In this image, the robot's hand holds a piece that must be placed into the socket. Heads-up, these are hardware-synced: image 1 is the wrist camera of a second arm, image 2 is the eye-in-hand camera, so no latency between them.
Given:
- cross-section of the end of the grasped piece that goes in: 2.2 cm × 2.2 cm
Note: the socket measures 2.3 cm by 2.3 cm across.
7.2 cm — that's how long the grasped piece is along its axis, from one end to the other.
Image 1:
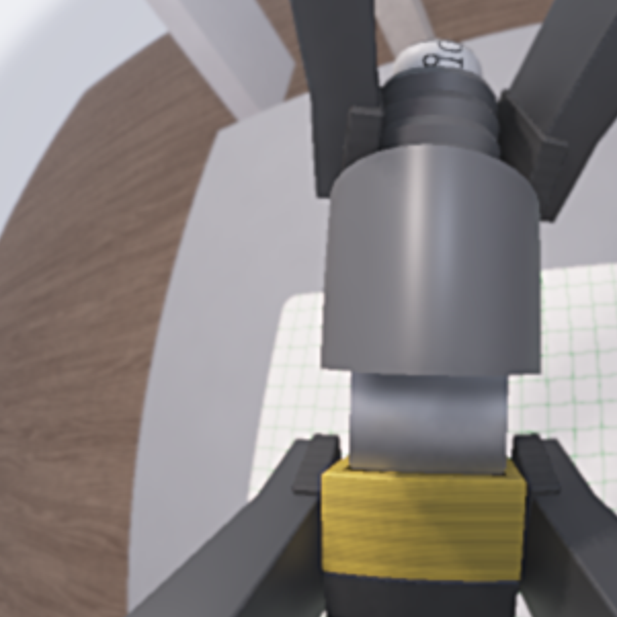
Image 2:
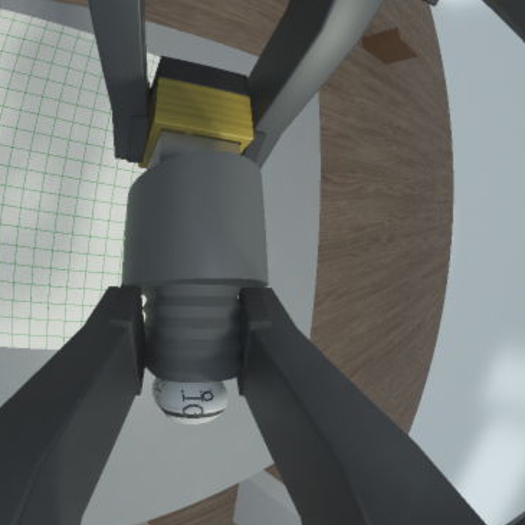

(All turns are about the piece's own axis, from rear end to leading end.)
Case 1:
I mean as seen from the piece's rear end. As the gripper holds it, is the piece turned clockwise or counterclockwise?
clockwise
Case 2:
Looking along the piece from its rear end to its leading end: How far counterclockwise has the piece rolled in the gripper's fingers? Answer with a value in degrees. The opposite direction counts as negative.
-16.6
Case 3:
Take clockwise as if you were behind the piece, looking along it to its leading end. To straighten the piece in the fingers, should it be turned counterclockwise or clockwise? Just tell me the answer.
counterclockwise
